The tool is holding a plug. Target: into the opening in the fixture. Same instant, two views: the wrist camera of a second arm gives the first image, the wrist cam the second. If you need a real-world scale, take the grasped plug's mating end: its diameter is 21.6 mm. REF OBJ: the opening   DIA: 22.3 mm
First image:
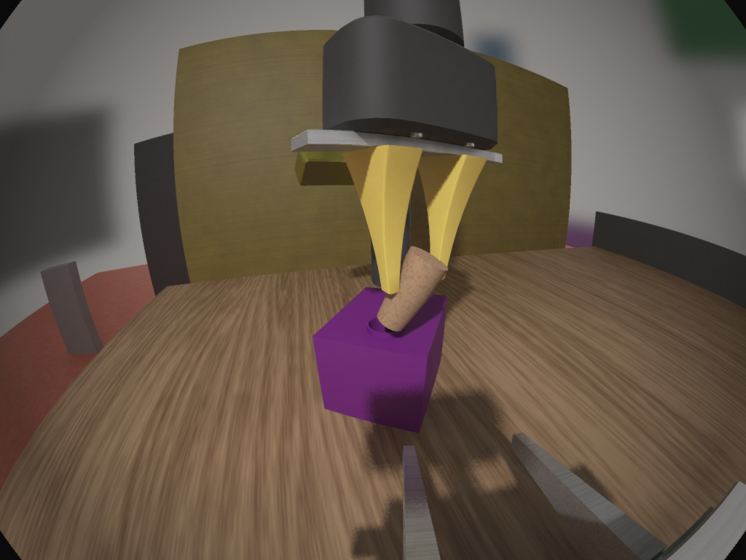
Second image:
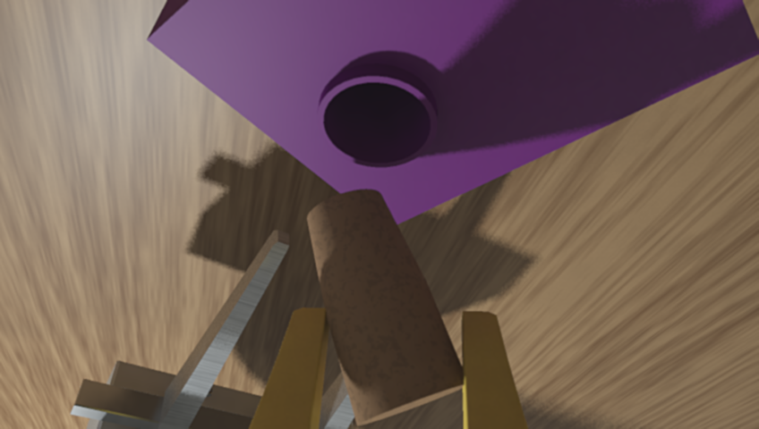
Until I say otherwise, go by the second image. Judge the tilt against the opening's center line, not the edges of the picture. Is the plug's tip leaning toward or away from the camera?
It's leaning toward the camera.
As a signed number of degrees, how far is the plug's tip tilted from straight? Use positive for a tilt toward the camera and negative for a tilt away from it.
+16°
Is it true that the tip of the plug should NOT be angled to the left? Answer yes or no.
yes
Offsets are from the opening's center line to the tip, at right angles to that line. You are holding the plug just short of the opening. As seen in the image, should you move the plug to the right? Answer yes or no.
Yes
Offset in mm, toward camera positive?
-15.5 mm
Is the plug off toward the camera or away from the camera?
away from the camera
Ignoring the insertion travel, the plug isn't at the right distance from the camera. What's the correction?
Bring it closer to the camera.
